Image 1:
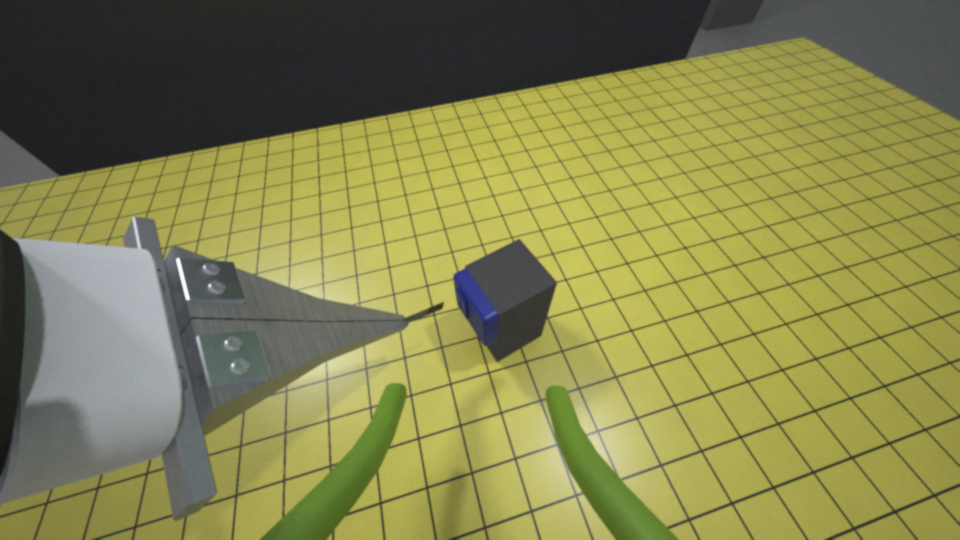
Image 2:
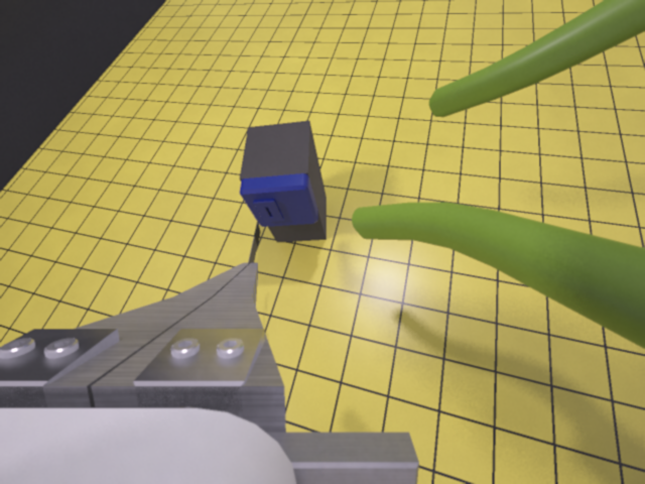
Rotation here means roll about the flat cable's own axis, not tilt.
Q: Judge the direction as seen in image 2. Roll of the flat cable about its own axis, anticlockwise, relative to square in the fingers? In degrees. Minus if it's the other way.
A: 0
